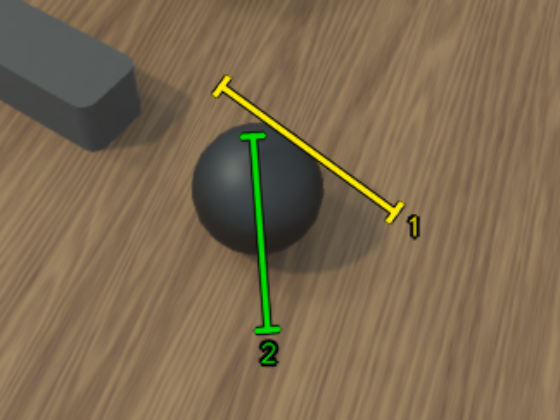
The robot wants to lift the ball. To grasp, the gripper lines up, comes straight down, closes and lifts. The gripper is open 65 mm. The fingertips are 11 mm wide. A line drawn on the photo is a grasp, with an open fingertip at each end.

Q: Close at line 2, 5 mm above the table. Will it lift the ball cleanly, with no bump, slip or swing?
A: Yes
